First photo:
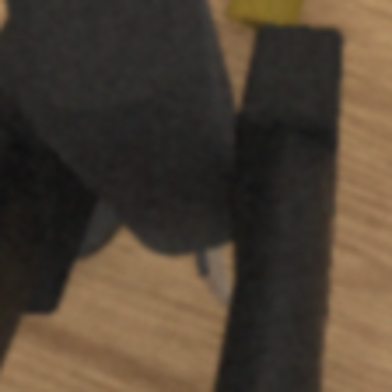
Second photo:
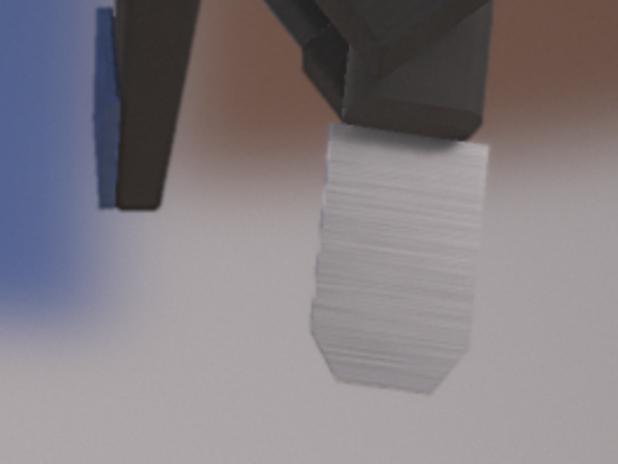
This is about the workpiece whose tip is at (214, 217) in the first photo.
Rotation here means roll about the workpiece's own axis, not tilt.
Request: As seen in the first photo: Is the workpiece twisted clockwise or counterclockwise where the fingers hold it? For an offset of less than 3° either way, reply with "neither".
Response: counterclockwise
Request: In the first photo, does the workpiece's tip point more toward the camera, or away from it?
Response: away
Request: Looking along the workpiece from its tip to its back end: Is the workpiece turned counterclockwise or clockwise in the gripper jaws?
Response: clockwise
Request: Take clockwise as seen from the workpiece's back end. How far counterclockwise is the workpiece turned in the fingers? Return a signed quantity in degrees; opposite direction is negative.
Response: 15
